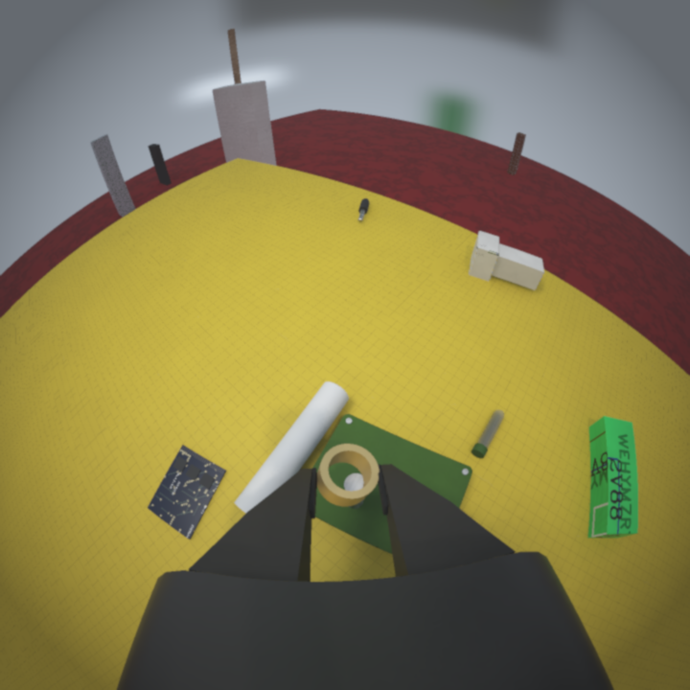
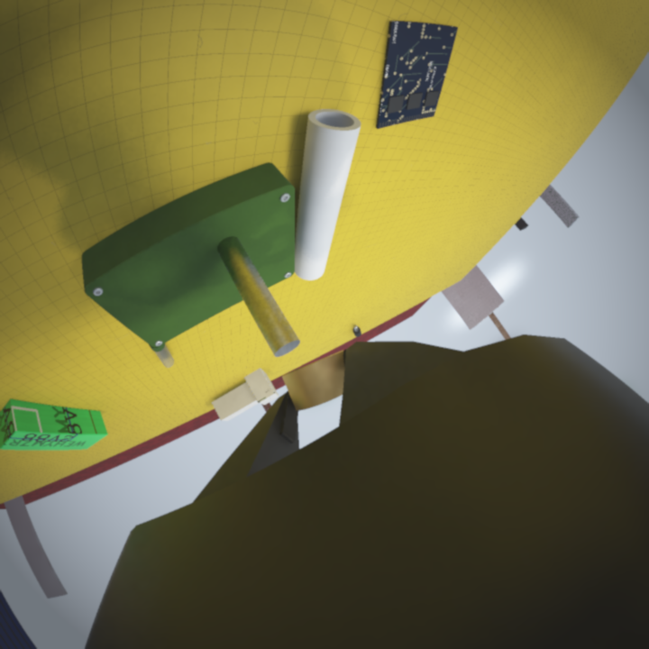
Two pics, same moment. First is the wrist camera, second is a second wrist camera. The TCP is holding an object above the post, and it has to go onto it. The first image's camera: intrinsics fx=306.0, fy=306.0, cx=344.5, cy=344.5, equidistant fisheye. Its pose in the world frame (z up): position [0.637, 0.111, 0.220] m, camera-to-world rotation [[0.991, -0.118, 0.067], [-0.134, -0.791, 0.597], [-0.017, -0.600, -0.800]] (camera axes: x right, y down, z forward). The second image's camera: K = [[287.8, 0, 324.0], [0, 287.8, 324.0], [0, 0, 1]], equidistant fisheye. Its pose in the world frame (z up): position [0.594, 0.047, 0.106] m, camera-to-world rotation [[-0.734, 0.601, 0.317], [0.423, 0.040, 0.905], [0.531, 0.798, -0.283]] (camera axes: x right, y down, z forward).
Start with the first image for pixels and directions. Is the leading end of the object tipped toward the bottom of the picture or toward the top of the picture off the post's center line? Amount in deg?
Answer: 7 degrees down

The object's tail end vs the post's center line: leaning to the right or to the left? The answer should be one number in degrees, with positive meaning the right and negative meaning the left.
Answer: 12
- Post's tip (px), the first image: (356, 484)
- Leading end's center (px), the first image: (343, 480)
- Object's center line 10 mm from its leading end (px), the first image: (348, 472)
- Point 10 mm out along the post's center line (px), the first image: (356, 480)
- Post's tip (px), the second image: (287, 348)
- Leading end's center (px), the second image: (312, 362)
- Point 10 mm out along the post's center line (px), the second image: (301, 371)
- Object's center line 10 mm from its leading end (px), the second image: (323, 388)
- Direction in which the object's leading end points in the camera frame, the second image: [-0.39, -0.91, 0.12]
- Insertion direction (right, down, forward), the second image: [-0.53, -0.80, 0.28]
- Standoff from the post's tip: 9.9 mm
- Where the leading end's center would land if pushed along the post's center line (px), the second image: (298, 340)
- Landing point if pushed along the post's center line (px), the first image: (344, 484)

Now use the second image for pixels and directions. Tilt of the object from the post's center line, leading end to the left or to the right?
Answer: Right

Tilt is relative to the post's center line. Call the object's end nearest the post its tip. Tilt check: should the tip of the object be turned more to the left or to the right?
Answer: left
